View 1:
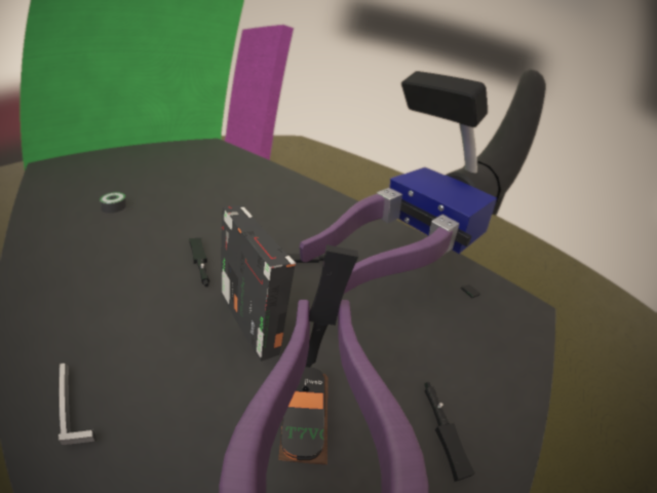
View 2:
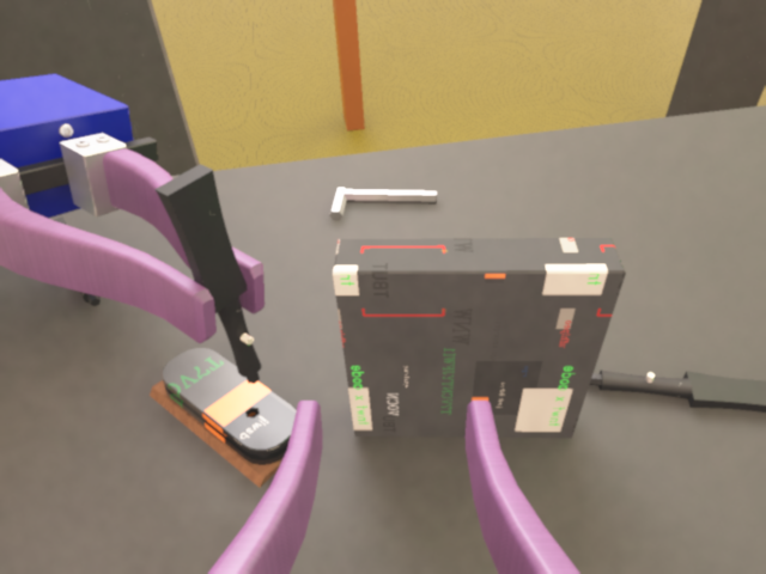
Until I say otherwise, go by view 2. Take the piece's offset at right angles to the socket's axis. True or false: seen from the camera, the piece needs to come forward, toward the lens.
False
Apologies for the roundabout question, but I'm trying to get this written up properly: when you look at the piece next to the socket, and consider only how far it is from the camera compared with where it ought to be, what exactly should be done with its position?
Move it farther from the camera
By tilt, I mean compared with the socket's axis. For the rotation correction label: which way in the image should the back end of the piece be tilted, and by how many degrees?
Right, 7°
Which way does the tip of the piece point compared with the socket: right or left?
Right
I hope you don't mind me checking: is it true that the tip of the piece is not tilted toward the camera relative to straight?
Yes
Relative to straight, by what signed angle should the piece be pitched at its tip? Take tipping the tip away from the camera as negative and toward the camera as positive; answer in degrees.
+4°
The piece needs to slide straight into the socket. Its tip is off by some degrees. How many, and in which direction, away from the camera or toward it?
4 degrees, away from the camera.
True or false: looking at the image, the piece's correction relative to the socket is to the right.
False
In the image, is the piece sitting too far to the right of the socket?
Yes
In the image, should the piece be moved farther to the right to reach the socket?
No
